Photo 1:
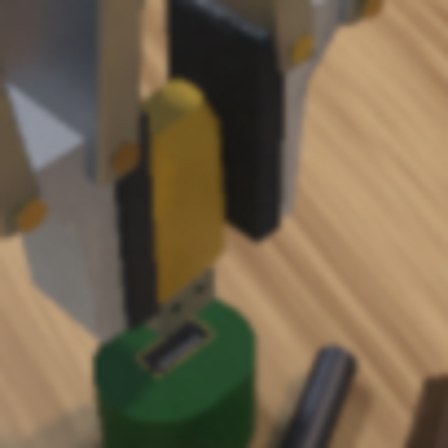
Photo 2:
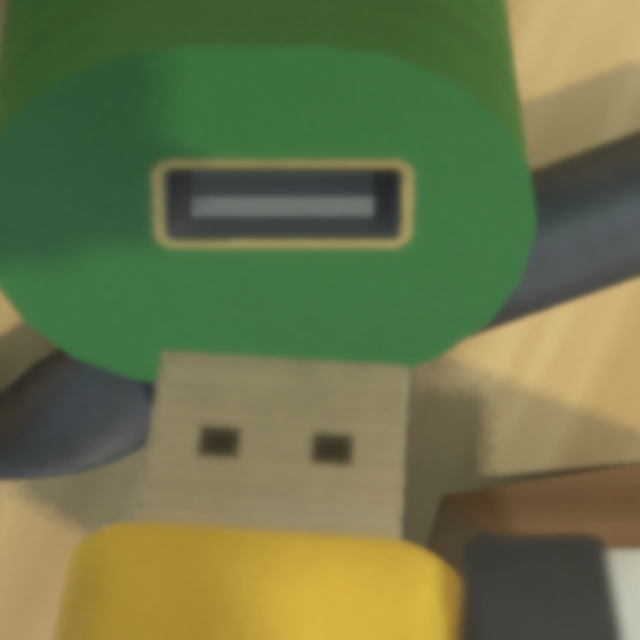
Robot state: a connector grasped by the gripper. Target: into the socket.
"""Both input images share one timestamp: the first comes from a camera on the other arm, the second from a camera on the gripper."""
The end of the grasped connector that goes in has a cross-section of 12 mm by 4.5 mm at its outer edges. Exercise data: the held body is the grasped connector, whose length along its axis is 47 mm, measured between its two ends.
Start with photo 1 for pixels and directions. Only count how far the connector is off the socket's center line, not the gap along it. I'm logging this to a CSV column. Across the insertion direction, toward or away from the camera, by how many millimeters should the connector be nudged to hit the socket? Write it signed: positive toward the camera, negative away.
-1.6
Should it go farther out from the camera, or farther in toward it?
Farther out from the camera, 1.6 mm.
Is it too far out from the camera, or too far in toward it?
Too far in toward the camera, 1.6 mm.
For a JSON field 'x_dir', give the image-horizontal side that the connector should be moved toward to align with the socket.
left
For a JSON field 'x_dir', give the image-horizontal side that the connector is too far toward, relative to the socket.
right
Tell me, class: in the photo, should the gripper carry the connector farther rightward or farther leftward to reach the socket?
It should carry it farther leftward.
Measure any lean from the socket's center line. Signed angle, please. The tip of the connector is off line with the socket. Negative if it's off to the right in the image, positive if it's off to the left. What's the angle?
-2°
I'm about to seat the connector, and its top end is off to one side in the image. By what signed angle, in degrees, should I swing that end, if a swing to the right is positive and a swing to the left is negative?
2°
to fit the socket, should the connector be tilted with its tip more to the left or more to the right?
left
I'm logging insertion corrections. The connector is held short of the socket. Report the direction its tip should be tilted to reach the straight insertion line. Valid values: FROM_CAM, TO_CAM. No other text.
TO_CAM
